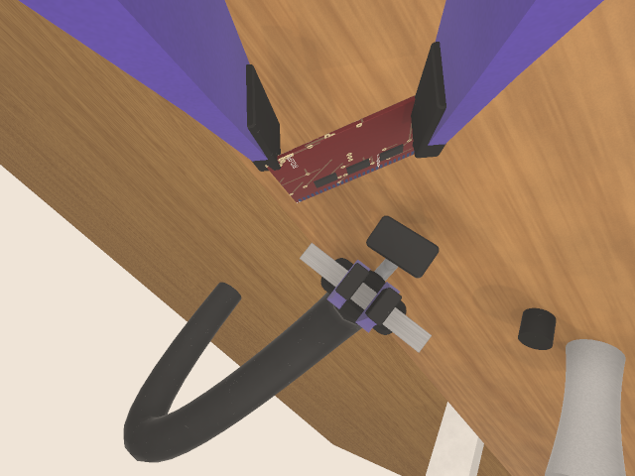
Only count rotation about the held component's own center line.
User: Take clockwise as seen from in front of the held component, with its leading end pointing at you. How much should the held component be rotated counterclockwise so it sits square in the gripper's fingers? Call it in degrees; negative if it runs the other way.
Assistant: 17.8
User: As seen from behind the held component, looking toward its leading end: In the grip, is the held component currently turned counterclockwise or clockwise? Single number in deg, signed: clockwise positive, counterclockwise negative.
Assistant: -17.8
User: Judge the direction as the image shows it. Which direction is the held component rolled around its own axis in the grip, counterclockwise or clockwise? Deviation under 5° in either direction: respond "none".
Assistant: counterclockwise
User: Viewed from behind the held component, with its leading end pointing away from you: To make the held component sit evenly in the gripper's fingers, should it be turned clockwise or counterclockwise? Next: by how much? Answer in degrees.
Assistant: clockwise, 17.8°
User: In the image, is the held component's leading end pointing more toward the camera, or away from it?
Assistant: away
